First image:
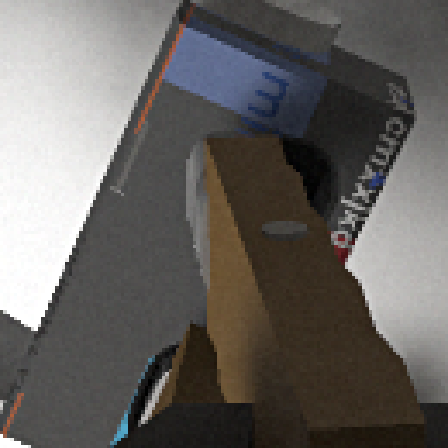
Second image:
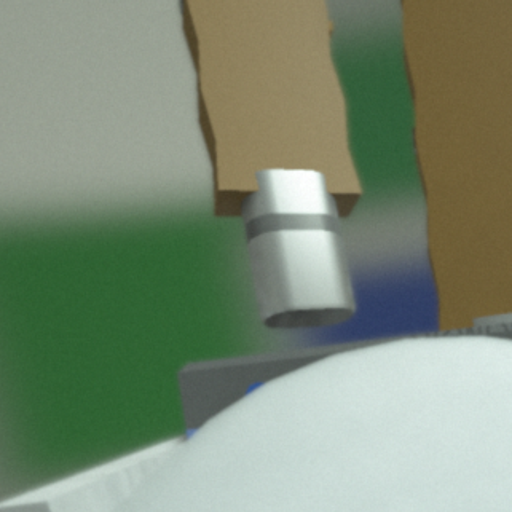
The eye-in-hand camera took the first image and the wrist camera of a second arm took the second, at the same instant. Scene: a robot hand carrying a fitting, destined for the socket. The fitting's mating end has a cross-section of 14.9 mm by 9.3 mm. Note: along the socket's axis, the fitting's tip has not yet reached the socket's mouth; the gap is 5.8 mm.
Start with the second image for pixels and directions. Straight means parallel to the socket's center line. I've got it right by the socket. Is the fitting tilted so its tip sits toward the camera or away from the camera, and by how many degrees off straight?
Tip toward the camera, 9°
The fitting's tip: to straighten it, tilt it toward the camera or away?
Away, by 9°.
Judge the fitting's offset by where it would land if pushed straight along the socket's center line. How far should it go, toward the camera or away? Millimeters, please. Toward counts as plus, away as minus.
-7 mm
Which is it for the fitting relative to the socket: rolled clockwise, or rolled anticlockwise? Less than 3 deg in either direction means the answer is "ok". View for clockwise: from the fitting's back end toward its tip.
anticlockwise
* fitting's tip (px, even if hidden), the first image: [225, 187]
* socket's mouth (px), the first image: [278, 206]
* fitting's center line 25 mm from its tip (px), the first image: [248, 252]
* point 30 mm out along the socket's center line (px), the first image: [270, 286]
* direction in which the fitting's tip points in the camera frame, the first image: [-0.16, -0.25, 0.96]
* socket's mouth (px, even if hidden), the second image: [328, 358]
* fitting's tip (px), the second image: [309, 318]
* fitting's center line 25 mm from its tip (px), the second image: [281, 166]
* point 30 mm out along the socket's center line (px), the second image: [303, 176]
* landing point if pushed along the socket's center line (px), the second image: [314, 356]
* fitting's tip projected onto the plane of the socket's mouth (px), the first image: [228, 175]
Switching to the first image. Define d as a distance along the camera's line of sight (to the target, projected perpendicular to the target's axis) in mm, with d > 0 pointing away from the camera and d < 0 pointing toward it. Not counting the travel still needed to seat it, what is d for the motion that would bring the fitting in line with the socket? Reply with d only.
3
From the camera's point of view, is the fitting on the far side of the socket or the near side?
The near side
